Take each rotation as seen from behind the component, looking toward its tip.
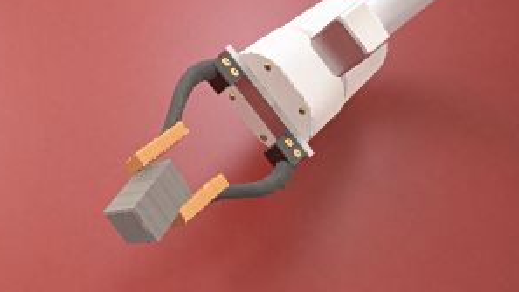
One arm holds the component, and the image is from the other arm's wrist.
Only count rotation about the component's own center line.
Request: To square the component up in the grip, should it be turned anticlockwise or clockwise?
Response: clockwise
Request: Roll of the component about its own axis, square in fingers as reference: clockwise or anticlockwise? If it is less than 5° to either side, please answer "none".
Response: anticlockwise
